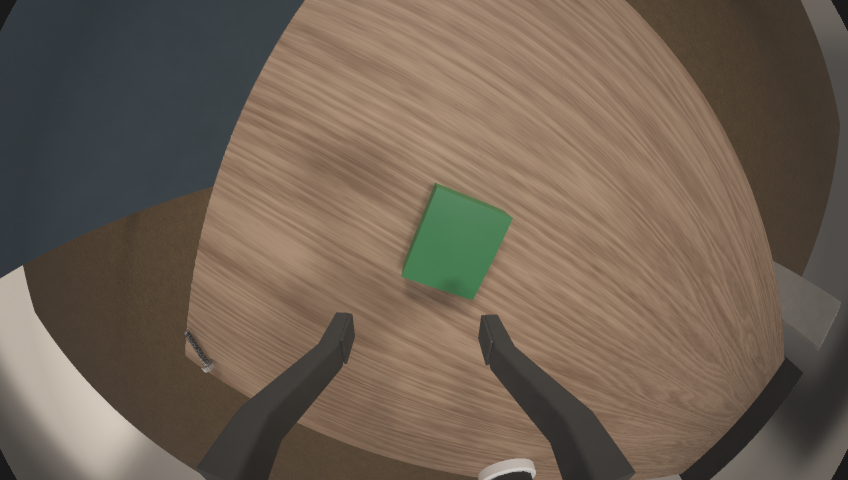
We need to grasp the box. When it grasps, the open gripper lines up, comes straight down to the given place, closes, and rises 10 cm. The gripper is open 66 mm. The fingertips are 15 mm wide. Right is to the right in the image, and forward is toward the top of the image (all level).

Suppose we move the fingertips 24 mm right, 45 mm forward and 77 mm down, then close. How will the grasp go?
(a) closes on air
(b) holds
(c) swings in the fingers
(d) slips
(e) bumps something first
e
